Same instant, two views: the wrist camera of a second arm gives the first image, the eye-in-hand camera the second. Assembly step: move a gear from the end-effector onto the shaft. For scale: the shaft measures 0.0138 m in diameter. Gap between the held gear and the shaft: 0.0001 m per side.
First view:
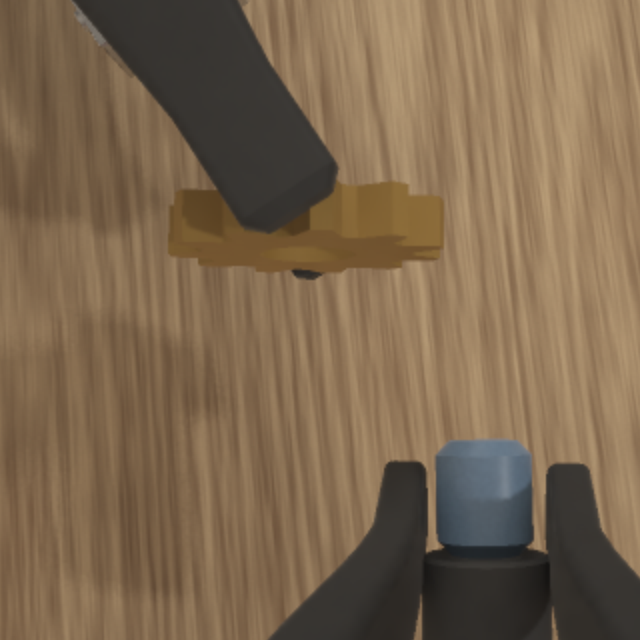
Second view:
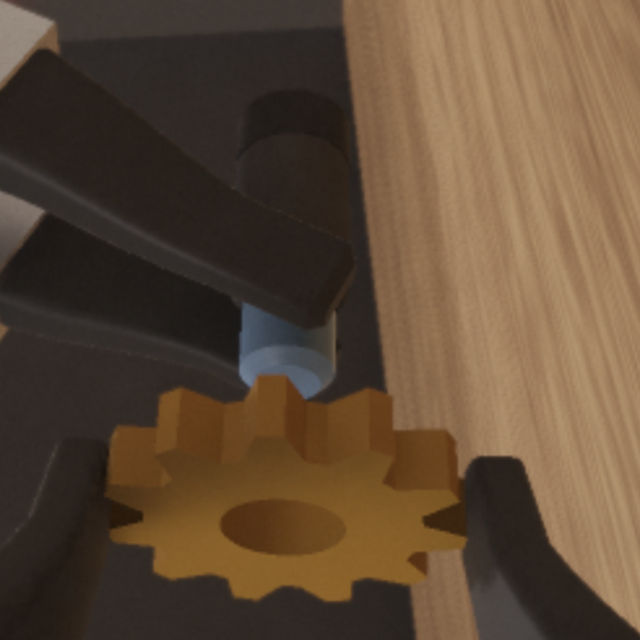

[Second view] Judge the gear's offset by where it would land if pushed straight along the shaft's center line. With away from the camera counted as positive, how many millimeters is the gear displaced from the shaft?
-25.3 mm
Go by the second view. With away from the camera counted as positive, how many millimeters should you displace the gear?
25.3 mm
